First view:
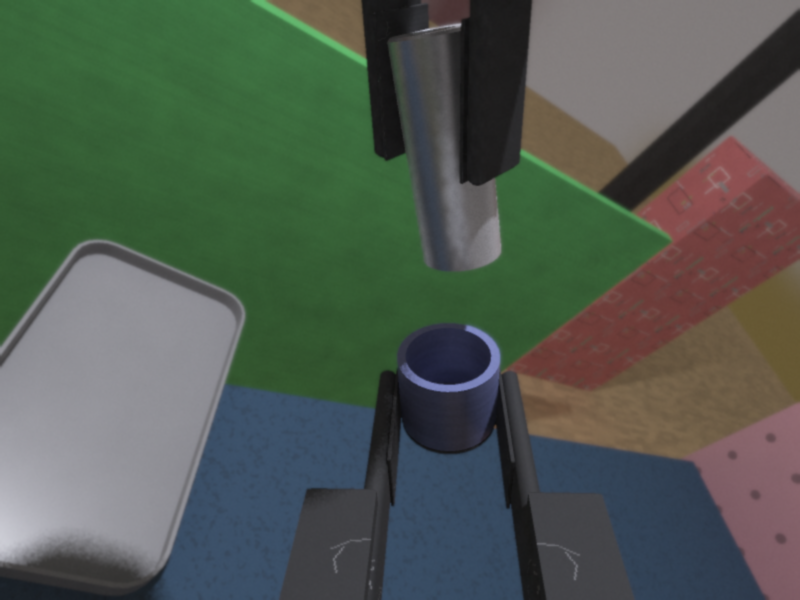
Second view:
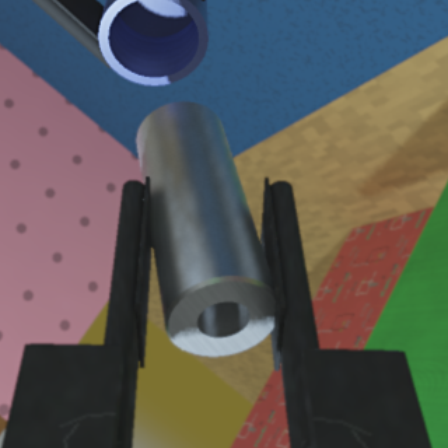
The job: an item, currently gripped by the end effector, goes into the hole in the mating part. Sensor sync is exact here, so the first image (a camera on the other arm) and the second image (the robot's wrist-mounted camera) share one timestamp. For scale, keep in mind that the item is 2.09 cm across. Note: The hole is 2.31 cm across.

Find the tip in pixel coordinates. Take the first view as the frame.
[461, 253]
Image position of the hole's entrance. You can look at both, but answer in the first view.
[448, 354]
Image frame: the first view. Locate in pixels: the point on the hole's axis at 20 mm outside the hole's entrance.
[447, 293]
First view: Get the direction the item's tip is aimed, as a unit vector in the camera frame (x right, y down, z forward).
[0.16, 0.86, 0.48]
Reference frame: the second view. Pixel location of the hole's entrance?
[153, 39]
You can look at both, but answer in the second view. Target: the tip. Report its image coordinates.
[180, 138]
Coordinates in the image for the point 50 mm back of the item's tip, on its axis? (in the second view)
[219, 302]
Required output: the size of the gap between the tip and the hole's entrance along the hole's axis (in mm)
22 mm
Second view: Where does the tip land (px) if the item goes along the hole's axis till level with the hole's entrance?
[181, 86]
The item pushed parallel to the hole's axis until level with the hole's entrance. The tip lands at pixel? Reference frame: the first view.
[461, 319]
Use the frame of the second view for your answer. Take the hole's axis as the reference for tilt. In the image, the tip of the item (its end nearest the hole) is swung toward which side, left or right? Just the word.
left
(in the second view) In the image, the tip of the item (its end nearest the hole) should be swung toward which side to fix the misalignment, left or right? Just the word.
right
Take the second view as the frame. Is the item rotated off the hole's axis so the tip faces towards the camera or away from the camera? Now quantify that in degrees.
away, 0.8 degrees
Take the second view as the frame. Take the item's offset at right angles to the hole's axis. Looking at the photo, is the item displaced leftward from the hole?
No
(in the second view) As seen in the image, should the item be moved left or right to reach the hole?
Left
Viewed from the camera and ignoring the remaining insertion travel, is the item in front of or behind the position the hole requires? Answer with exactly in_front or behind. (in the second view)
behind
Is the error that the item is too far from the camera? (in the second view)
Yes
